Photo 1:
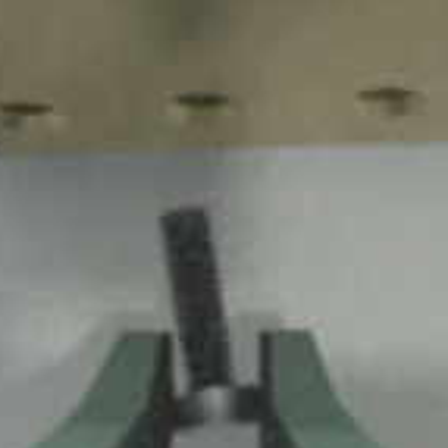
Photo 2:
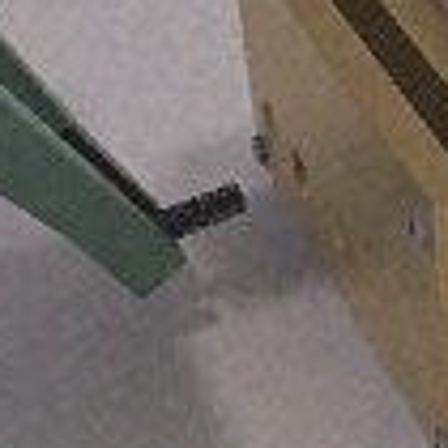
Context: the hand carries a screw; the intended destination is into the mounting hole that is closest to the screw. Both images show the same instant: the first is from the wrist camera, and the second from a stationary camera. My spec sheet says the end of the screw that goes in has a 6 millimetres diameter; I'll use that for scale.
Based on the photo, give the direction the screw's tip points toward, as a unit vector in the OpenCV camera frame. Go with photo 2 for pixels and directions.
[0.88, -0.36, 0.30]
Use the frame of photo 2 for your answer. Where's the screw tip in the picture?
(240, 197)
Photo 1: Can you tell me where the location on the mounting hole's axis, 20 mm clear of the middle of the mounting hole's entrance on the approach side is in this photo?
(201, 295)
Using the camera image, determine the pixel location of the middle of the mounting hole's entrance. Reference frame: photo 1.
(201, 109)
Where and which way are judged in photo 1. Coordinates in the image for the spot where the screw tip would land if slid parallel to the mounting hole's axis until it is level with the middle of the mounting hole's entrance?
(183, 120)
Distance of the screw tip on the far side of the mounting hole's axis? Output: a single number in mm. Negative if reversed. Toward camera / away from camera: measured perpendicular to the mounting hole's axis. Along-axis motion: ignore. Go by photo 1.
3.5
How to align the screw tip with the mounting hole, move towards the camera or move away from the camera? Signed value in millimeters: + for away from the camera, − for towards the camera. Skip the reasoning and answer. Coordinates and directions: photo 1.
-3.5
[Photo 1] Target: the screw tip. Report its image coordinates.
(183, 211)
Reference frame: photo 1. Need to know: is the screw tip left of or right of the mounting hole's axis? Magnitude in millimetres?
1.9 mm left
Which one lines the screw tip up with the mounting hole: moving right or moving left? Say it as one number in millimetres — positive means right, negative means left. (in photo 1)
1.9
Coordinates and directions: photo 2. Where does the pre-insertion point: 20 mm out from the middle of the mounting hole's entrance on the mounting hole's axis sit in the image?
(184, 199)
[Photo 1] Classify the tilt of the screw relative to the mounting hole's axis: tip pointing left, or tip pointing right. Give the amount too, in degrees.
9° left
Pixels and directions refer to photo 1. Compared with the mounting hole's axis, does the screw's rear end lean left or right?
Right
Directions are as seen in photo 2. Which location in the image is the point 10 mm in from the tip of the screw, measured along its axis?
(185, 218)
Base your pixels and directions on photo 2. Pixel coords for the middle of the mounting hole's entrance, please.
(300, 171)
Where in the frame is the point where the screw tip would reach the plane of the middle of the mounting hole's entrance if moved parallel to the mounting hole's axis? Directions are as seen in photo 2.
(298, 183)
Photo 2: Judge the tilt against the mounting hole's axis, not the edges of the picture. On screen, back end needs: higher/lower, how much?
Higher, 8°
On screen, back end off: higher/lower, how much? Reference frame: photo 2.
Lower, 8°
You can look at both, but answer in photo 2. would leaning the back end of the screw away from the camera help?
yes
